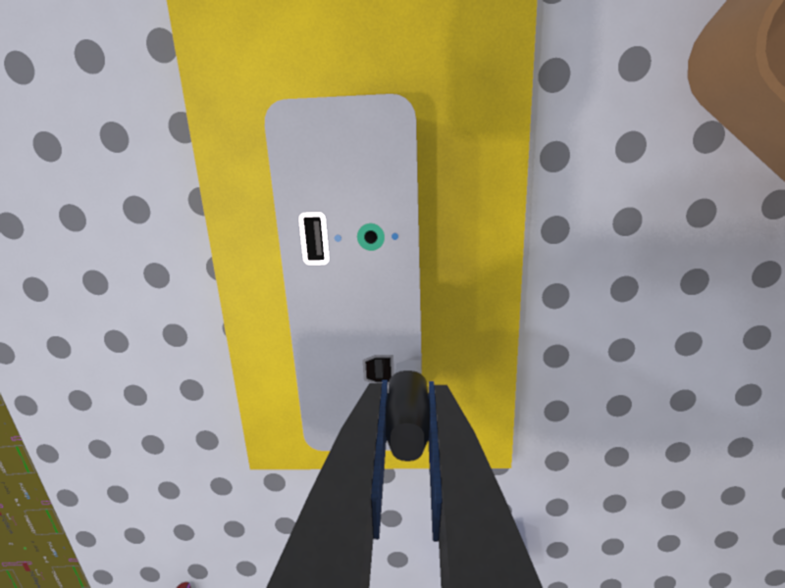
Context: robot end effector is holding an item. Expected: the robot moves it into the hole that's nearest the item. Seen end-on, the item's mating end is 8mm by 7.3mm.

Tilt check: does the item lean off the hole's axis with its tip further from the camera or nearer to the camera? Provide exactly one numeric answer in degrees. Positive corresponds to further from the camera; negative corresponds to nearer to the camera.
0
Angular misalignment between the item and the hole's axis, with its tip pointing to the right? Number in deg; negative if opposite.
0
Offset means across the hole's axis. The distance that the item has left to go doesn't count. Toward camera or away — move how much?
2.7 mm away from the camera.
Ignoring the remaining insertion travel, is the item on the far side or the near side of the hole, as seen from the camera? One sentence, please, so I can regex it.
It is on the near side.
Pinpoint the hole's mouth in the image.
(378, 369)
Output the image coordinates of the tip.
(408, 371)
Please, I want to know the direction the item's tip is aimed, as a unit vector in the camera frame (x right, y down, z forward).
[0.04, -0.30, 0.95]
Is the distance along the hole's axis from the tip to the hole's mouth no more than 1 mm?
No
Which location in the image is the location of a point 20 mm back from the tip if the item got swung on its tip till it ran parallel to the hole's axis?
(407, 409)
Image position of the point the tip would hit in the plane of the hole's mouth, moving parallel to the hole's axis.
(408, 364)
